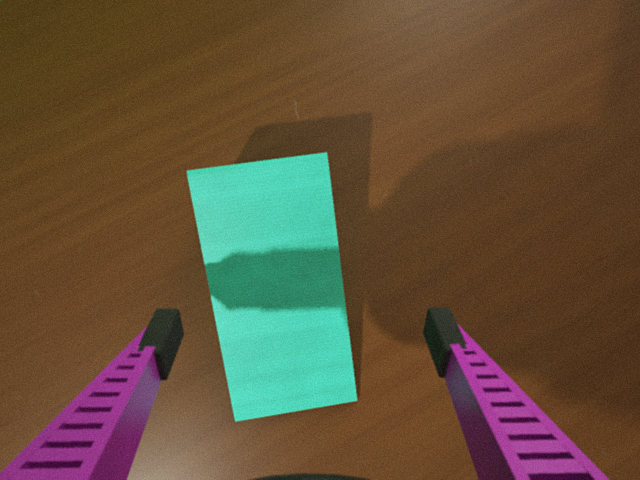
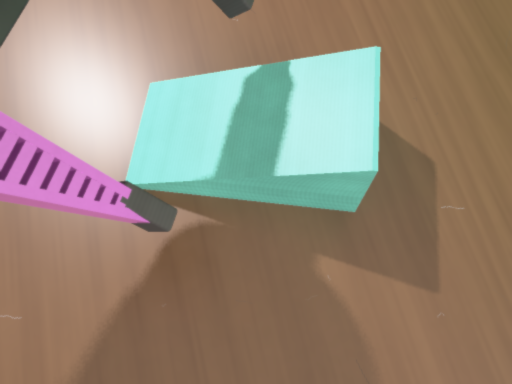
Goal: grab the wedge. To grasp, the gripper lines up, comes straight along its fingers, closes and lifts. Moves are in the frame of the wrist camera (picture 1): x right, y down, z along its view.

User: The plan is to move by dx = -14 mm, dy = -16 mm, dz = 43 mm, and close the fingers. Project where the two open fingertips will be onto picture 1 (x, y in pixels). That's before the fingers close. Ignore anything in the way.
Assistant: [183, 268] and [372, 268]

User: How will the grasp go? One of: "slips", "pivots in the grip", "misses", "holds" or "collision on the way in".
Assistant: holds
